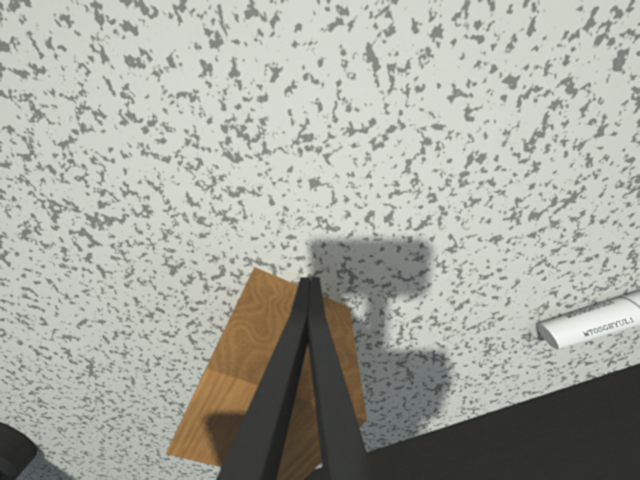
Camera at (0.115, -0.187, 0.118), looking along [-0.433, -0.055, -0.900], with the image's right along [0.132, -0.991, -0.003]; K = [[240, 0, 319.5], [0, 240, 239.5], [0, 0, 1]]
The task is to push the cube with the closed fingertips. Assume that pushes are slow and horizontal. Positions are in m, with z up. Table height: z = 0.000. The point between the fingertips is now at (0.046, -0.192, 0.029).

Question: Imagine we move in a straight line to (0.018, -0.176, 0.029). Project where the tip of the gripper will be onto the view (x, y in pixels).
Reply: (274, 331)

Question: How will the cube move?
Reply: It slides, and turns counterclockwise by about 15° (seen from above).

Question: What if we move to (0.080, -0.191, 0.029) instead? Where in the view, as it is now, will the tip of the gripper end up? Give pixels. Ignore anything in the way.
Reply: (318, 221)

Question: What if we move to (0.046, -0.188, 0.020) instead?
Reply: (302, 278)

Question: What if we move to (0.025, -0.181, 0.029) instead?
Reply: (284, 322)

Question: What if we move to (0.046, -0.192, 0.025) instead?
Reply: (310, 285)

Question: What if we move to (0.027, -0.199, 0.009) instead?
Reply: (320, 296)

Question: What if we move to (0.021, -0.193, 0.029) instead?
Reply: (308, 330)
